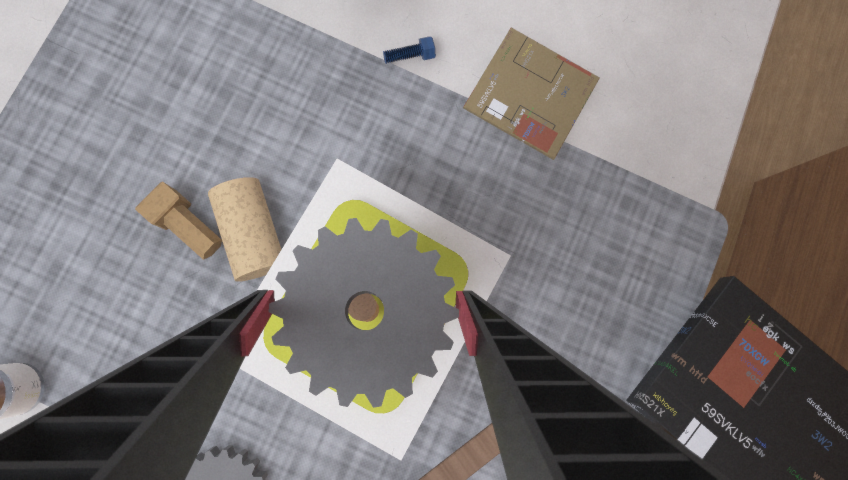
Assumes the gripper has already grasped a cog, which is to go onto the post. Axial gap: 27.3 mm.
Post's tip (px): (361, 306)
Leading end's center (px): (366, 311)
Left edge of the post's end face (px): (346, 306)
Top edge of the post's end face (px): (361, 291)
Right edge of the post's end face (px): (376, 306)
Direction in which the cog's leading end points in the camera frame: [-0.06, 0.15, 0.99]
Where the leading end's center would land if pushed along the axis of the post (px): (369, 313)
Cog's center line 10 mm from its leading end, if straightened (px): (365, 310)

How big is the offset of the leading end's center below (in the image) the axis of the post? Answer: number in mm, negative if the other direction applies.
+2.5

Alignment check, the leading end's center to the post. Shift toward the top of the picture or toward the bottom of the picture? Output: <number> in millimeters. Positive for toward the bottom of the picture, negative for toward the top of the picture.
-2.5
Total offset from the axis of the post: 3.7 mm
